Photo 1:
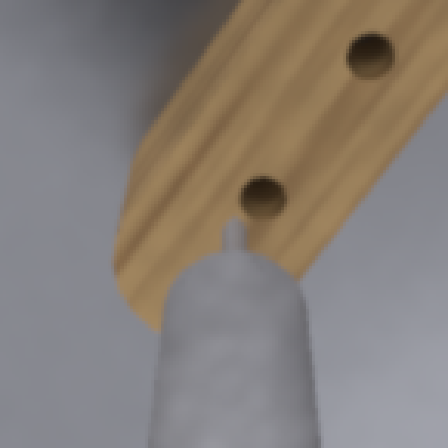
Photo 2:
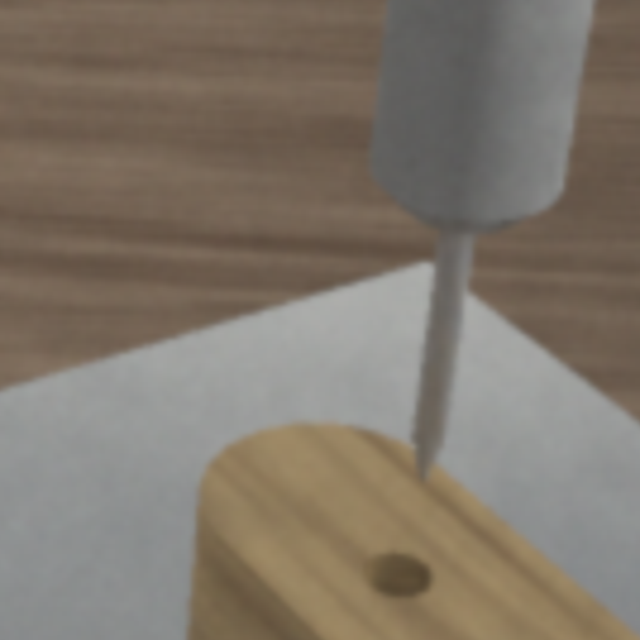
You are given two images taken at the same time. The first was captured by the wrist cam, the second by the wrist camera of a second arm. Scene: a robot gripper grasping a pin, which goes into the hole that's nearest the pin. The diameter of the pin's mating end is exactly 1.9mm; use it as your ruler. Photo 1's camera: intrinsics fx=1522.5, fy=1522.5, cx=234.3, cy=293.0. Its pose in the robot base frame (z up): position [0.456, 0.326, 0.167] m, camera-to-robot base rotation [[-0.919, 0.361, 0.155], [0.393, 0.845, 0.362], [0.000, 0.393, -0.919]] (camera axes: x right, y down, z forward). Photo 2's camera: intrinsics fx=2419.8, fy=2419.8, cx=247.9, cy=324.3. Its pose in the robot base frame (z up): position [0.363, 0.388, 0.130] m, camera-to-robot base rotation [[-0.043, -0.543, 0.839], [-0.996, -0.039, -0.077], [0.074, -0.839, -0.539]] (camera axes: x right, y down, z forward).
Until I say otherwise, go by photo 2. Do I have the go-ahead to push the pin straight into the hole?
Not yet. Shift the pin 2.3 mm towards the camera. Then slide it straight in.
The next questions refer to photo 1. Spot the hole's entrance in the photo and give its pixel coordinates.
[263, 199]
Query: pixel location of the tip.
[234, 218]
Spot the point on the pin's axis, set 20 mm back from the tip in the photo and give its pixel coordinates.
[234, 316]
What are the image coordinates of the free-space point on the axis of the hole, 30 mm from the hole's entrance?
[270, 348]
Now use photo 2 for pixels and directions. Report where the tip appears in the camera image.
[422, 481]
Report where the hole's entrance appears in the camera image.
[397, 574]
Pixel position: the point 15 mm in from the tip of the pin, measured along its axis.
[453, 257]
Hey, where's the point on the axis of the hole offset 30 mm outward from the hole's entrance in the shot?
[461, 111]
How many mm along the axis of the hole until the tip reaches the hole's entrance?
5.1 mm
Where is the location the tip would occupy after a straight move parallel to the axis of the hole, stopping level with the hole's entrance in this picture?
[412, 551]
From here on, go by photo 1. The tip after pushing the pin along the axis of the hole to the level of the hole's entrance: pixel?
[234, 197]
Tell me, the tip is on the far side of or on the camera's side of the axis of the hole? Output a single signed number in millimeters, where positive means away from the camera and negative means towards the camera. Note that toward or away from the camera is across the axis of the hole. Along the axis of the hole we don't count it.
-0.2
